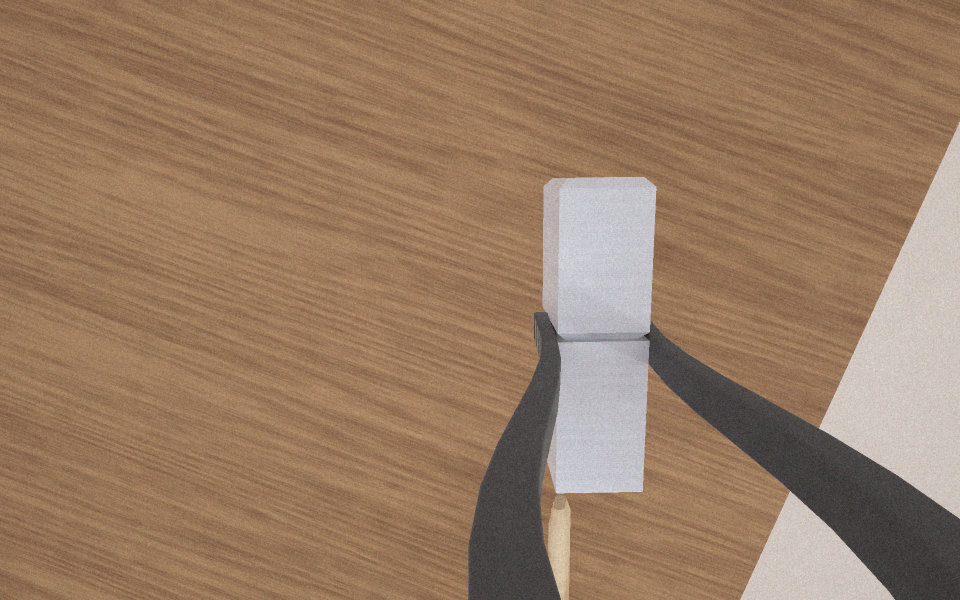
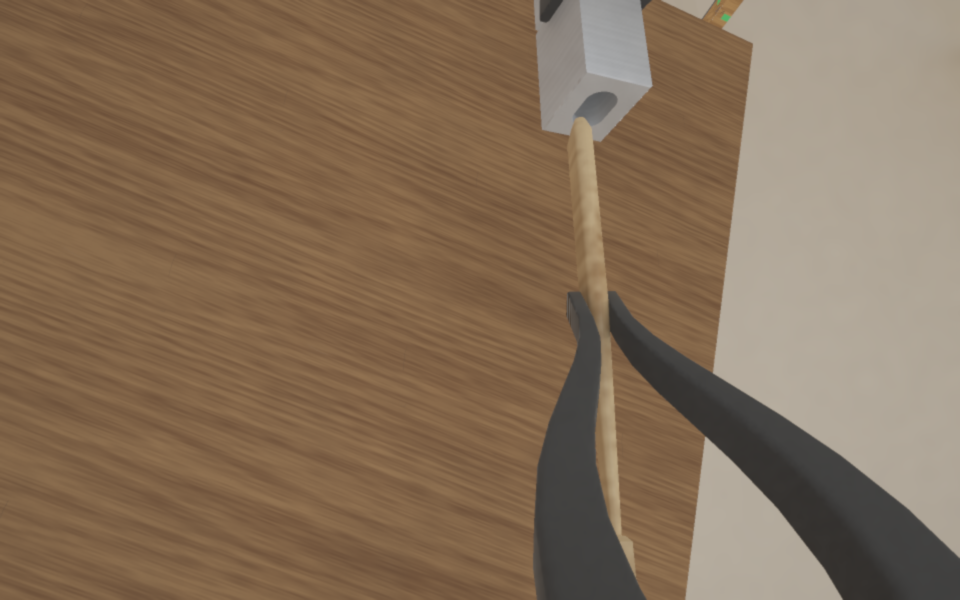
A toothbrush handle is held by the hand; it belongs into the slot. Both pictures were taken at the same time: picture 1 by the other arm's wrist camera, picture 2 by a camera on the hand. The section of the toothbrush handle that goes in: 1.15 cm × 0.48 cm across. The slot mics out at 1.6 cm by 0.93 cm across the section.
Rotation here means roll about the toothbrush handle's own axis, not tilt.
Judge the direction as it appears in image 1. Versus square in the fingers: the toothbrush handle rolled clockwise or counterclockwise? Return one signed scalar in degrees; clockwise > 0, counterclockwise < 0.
-4

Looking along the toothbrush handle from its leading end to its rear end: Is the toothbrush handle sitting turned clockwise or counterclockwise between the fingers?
counterclockwise
